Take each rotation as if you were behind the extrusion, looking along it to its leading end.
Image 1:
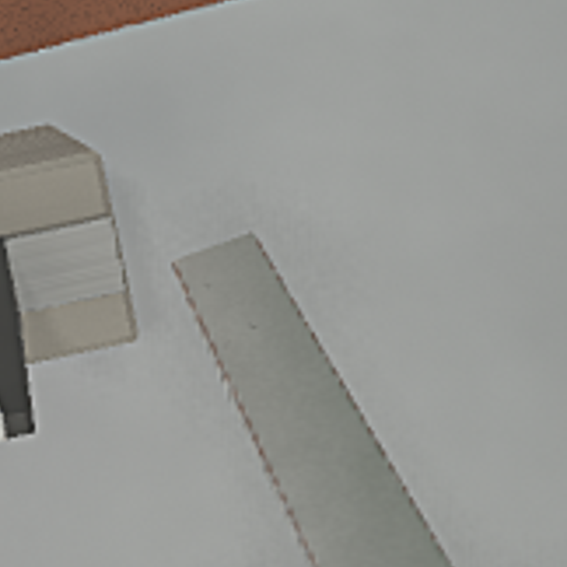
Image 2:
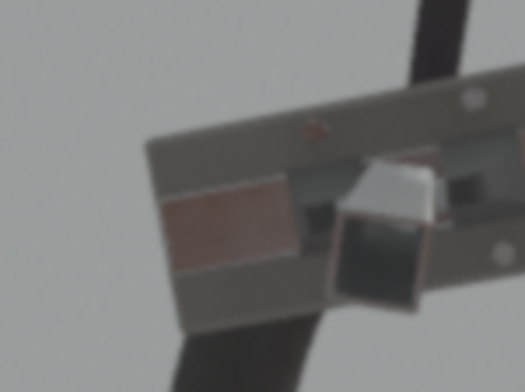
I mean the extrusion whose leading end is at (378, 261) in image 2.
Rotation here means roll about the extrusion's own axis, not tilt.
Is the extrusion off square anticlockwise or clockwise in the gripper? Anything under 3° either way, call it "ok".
anticlockwise
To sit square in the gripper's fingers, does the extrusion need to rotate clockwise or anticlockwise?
clockwise
